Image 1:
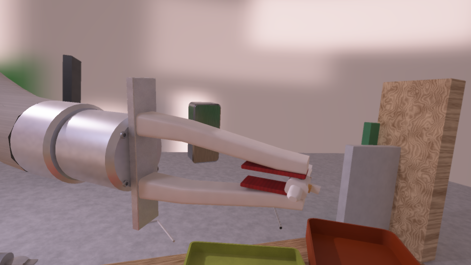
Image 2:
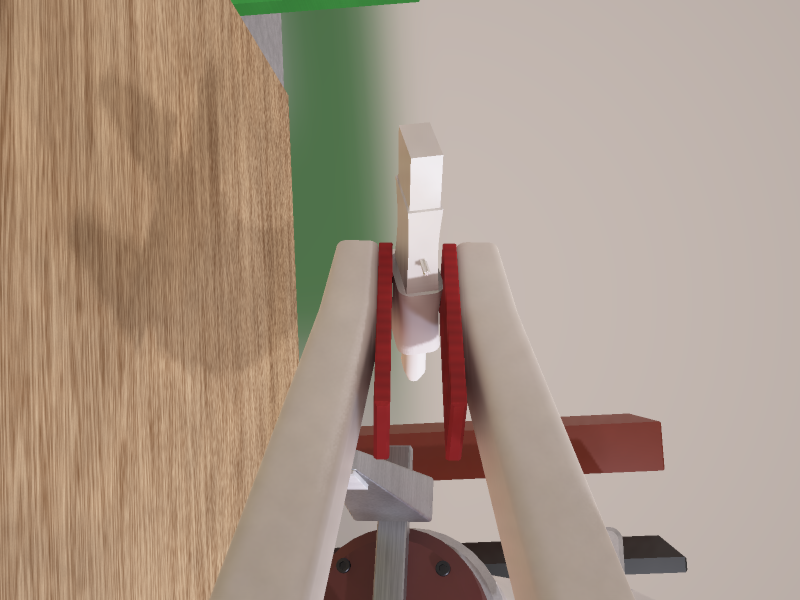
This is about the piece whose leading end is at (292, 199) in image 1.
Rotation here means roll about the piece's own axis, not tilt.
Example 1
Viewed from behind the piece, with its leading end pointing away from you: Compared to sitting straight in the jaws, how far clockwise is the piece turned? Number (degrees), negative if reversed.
-12

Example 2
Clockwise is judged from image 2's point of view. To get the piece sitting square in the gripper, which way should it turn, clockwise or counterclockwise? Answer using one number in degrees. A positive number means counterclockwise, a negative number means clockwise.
-12

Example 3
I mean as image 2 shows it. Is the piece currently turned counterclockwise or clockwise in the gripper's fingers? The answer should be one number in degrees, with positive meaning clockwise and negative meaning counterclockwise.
-12

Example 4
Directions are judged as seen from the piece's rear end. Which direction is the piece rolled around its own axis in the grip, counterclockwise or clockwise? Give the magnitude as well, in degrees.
12° counterclockwise
